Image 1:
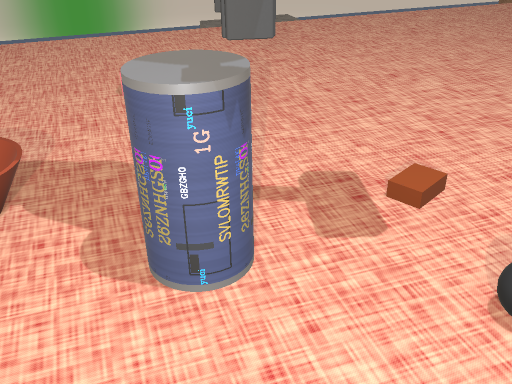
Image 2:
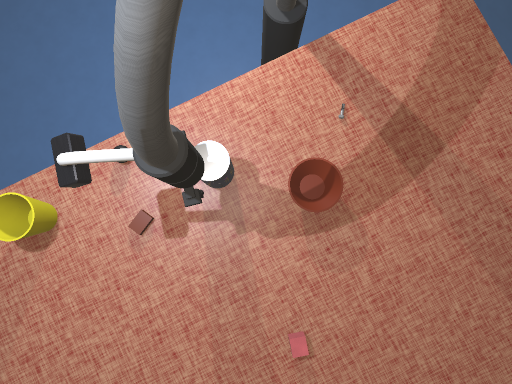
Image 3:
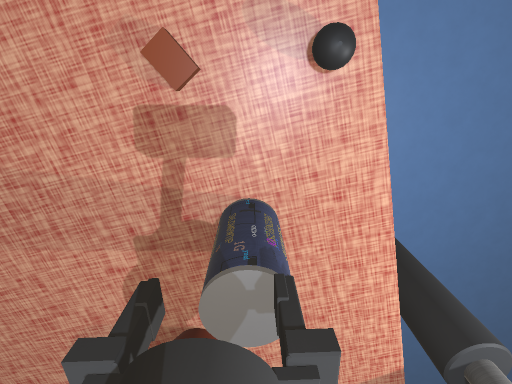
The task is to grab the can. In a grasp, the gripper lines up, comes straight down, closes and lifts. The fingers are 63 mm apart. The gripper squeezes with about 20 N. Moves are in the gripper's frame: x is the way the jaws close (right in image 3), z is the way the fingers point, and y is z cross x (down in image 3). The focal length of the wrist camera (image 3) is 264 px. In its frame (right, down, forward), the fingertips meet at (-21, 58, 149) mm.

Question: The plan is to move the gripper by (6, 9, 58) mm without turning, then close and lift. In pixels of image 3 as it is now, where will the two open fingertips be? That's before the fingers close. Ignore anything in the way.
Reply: (195, 251) and (276, 248)

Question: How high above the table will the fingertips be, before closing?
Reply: 81 mm

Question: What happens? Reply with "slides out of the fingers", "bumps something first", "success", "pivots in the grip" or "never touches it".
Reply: bumps something first

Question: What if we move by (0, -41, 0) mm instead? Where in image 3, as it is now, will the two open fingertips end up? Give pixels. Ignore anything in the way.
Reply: (150, 231) and (273, 227)

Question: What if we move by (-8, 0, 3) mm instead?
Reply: (151, 292) and (260, 288)
